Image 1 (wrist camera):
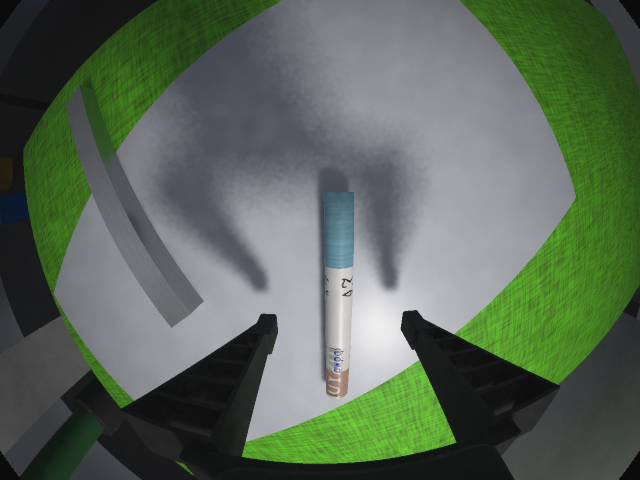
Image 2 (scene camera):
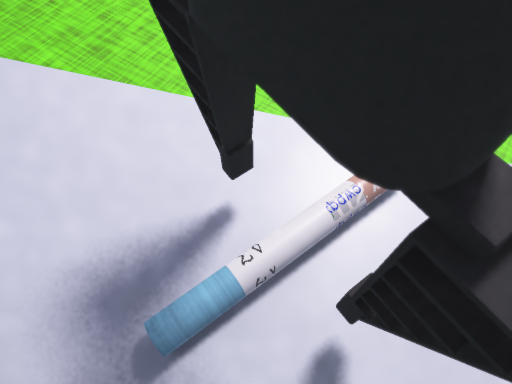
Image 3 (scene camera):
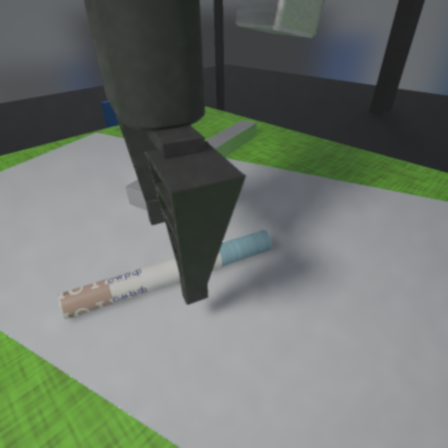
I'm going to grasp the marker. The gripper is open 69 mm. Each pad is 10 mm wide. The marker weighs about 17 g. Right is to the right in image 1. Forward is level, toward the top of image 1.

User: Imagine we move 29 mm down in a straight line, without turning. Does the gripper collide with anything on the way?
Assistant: Yes
